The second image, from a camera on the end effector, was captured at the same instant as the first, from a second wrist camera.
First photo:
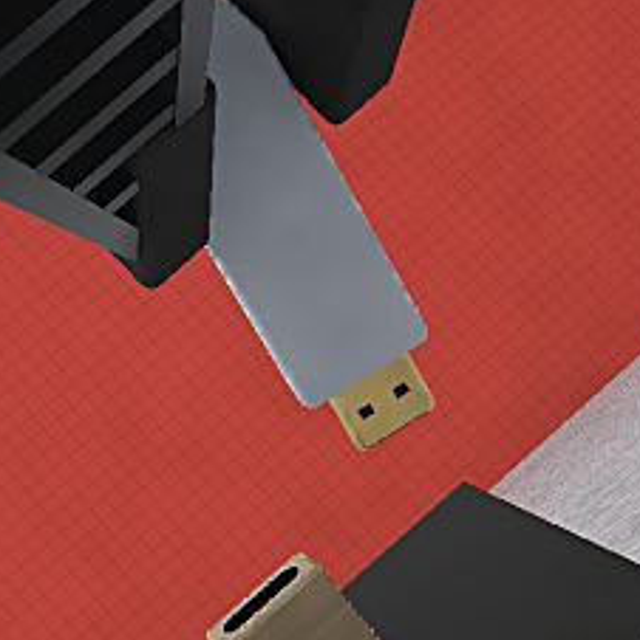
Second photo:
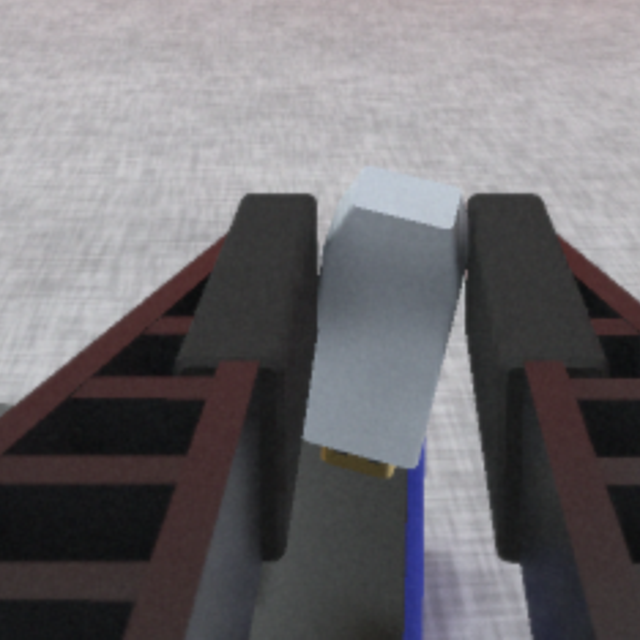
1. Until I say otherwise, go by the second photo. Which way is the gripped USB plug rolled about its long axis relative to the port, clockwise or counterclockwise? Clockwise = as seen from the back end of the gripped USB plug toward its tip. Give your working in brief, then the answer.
Across its tip, its midline runs from (321, 452) to (393, 471)
Matched to the port, that would run from (320, 458) to (394, 465)
So it's rolled about 10° clockwise
Answer: Clockwise
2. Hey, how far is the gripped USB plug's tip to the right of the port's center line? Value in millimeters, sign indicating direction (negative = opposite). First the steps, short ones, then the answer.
Tip at (357, 461), port at (188, 463)
Gap along the axis ≈ 5.0 mm
Pushed straight in, it lands at (357, 488)
Its miss has a component of 166.5 px right
Scale that way ≈ 8.91 px/mm
Offset = 166.5 / 8.91 = 18.7 mm
Answer: 18.7
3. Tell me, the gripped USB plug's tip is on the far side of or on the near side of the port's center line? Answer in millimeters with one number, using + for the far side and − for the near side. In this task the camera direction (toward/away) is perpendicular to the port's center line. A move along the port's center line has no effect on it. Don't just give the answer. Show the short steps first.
The second photo: tip at (357, 461), port at (188, 463)
The first photo: tip at (396, 426), port at (261, 600)
Let g be the gap along the axis, d the offset away from the second photo's camera, and s the offset to the right in the second photo
s ≈ 18.7 mm
In the second photo it looks -3.7 mm out along the axis: 0.56 g + 0.82 d - 0.1 s = -3.7
In the first photo it looks 4.3 mm out along the axis: 0.91 g + 0.39 d + 0.1 s = 4.3
Solving: g = 5.1 mm, d = -5.7 mm
Answer: -5.7
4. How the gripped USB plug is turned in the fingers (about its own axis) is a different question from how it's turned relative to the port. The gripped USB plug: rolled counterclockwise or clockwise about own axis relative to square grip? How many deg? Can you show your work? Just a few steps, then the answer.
Across its tip, its midline runs from (321, 452) to (393, 471)
Square in the fingers, that would run from (320, 459) to (394, 464)
So it's rolled about 12° clockwise
Answer: Clockwise, 12°
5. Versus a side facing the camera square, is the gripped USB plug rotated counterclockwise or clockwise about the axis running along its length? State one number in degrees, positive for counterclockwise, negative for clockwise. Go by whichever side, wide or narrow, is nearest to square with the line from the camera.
-4
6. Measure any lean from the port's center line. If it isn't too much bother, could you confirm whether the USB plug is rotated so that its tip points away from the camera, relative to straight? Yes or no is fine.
Yes
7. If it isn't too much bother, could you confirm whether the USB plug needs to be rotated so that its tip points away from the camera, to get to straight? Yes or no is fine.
No
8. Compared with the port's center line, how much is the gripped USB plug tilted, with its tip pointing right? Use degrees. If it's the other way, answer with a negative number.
-5
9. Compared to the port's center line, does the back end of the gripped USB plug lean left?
No
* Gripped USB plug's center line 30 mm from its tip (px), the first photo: (233, 144)
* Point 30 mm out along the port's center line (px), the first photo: (56, 353)
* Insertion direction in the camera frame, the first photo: [0.59, 0.73, 0.34]
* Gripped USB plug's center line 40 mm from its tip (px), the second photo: (402, 222)
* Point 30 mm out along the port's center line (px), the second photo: (164, 285)
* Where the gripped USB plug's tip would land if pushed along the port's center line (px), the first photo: (427, 466)
